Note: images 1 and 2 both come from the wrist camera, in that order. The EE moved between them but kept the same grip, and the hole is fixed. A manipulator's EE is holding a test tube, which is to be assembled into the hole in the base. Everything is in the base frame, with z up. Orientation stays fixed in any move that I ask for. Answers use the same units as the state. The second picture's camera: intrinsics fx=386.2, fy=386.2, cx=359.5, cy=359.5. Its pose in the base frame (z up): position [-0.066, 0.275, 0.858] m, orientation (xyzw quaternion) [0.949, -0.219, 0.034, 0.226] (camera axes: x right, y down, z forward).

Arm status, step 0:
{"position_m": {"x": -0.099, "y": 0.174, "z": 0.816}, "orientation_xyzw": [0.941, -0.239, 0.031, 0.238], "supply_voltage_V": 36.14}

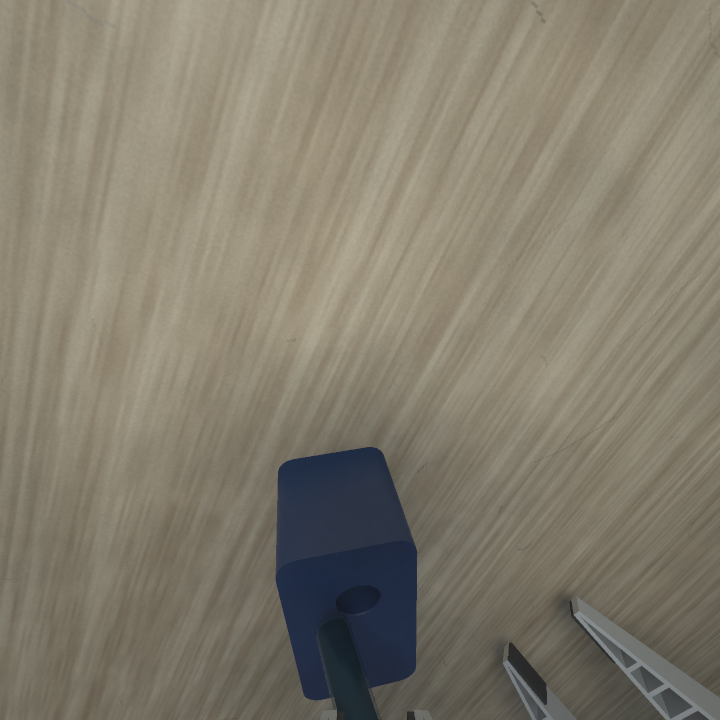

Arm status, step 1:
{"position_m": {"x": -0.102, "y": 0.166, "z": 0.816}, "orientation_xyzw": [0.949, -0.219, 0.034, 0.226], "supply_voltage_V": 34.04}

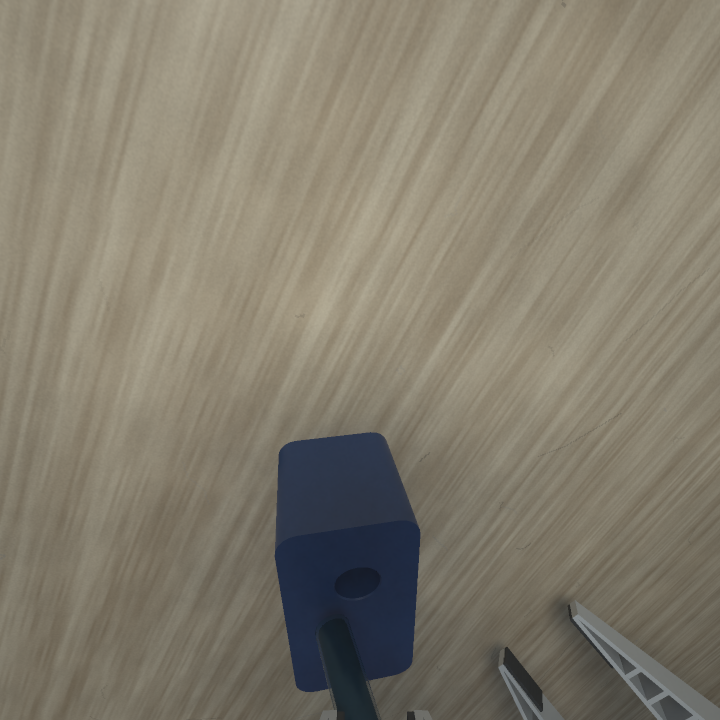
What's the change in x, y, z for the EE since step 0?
{"x": -0.003, "y": -0.008, "z": 0.000}

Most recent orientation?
[0.949, -0.219, 0.034, 0.226]
